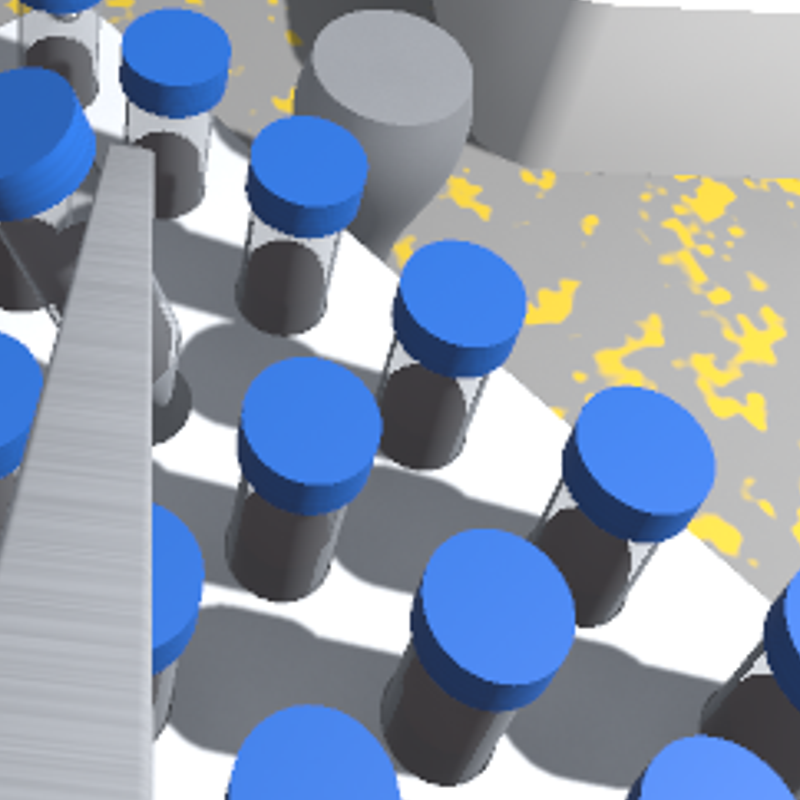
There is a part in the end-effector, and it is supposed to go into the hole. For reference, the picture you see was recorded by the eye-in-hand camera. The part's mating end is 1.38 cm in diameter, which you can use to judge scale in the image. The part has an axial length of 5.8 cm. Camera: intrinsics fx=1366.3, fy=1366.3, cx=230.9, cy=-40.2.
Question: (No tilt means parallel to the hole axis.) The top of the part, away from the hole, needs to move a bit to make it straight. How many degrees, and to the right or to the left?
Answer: 21° to the right

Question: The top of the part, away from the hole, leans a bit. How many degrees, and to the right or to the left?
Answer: 21° to the left

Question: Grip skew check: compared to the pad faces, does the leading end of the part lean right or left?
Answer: Right

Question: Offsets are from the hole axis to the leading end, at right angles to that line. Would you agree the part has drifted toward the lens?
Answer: Yes

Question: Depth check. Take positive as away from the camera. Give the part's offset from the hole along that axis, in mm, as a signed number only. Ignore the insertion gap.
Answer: -4

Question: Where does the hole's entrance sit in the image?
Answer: (141, 400)

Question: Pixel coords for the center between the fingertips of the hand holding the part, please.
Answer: (31, 153)

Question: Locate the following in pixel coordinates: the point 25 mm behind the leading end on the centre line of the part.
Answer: (100, 291)

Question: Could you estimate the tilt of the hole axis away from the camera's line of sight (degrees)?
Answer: 31 degrees

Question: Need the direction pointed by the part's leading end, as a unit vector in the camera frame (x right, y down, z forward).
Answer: [0.27, 0.73, 0.63]

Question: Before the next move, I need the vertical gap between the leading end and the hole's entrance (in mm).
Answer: 7 mm

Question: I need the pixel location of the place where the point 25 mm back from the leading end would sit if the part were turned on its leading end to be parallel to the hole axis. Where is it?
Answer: (172, 287)

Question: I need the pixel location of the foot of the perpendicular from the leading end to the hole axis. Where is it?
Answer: (144, 371)

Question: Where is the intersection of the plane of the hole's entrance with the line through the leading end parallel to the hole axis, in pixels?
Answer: (156, 424)
